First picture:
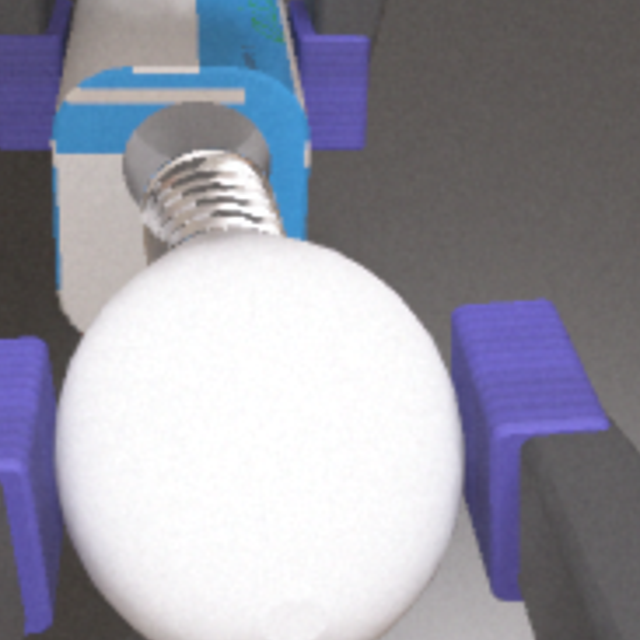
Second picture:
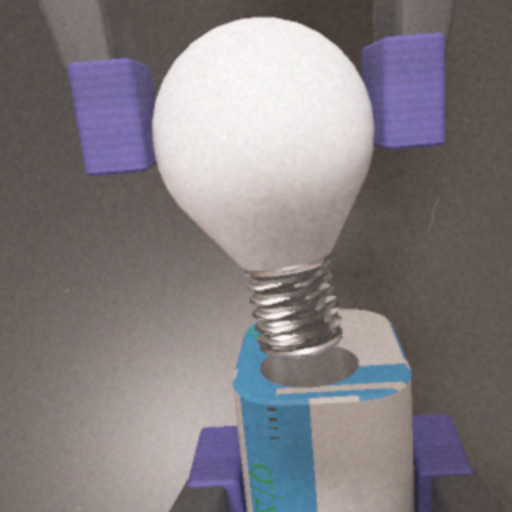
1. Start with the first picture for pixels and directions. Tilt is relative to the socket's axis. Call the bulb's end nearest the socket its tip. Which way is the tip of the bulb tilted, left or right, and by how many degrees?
Left, 5.7 degrees
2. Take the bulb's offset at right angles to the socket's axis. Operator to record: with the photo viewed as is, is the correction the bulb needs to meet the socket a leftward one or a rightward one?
Leftward
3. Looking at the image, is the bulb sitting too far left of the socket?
No
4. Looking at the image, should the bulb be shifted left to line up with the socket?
Yes
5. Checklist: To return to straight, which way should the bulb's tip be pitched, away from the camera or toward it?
The tip should be pitched 3.2° away from the camera.
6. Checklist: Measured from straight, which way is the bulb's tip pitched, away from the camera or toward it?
The tip is pitched 3.2° toward the camera.
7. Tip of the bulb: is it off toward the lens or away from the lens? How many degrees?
Toward the lens, 3.2°
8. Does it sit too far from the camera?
Yes.
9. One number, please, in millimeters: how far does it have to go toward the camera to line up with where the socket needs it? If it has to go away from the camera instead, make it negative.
+2.6 mm
